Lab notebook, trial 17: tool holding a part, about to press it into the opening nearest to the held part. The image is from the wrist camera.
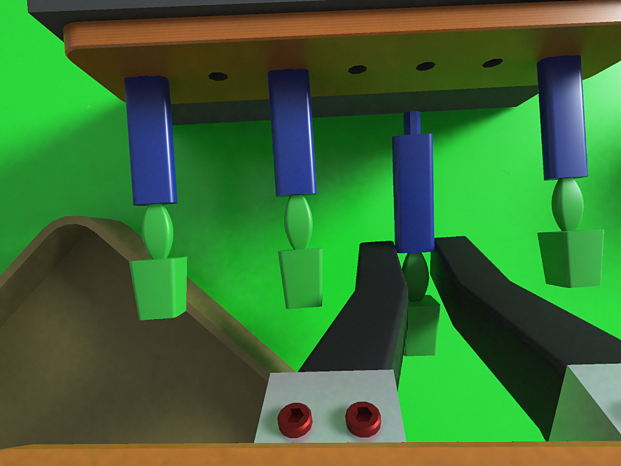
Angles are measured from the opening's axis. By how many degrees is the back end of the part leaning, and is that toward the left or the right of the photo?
3°, toward the left.

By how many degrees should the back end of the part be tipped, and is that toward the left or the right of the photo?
3°, toward the right.

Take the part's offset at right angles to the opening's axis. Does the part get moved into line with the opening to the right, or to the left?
right

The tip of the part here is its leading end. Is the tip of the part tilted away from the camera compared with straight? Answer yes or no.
no

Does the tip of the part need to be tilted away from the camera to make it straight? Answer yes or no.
yes
